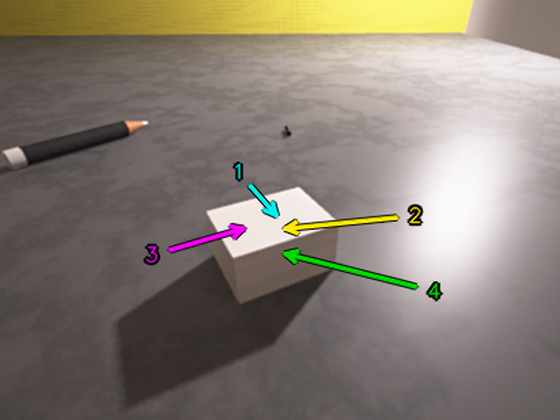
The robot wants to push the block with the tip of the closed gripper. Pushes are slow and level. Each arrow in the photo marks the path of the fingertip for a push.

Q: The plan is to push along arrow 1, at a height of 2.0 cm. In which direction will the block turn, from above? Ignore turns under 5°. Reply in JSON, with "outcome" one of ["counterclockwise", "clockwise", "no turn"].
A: {"outcome": "clockwise"}
